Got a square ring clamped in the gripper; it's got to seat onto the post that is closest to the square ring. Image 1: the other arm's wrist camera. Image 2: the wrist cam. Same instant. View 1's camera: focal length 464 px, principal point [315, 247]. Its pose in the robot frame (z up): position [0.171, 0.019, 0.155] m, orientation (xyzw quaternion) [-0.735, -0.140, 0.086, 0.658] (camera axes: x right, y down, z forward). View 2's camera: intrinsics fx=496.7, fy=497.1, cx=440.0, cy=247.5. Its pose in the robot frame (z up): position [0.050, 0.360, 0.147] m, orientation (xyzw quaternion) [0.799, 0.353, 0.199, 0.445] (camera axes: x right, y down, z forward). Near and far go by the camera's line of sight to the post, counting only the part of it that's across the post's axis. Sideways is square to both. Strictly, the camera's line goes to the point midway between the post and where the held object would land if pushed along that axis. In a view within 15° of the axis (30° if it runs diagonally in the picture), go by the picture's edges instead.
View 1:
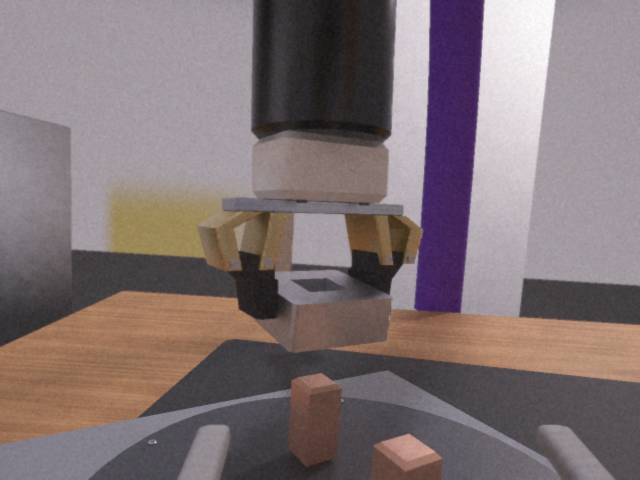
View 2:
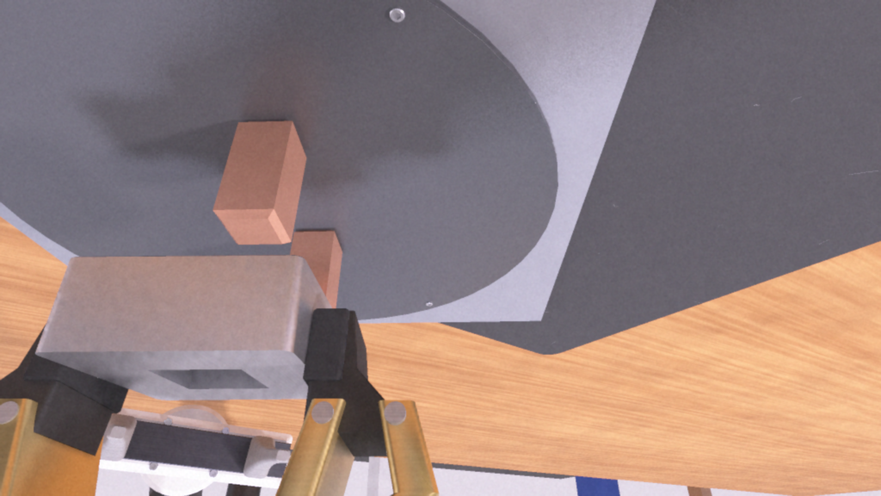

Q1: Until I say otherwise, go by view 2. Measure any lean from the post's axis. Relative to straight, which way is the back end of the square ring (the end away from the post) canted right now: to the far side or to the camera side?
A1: Far side
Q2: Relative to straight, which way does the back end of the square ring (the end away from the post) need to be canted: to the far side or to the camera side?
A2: Camera side
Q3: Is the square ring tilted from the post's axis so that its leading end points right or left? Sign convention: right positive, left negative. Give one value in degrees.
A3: -2
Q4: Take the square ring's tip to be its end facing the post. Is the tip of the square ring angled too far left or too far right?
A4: Too far left
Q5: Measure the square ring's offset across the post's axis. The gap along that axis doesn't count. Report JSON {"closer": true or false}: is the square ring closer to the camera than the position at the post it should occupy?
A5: {"closer": true}
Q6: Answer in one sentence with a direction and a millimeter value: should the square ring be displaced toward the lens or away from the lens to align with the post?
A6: It should be displaced 6 mm away from the lens.
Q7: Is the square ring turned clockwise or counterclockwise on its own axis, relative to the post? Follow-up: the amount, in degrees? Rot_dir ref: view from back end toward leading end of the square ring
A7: clockwise, 2°
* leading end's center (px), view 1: [314, 326]
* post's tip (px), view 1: [316, 380]
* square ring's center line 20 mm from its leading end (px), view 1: [318, 288]
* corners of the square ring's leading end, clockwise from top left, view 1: [246, 312], [332, 306], [389, 341], [290, 353]
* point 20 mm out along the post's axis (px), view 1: [319, 341]
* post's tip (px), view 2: [252, 232]
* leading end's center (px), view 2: [229, 298]
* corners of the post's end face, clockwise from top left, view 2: [220, 219], [268, 218], [282, 243], [238, 244]
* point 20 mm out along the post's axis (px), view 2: [239, 290]
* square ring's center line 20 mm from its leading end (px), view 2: [214, 372]
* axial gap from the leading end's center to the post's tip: 26 mm
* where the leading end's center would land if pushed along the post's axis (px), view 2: [248, 220]
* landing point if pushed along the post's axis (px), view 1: [311, 375]
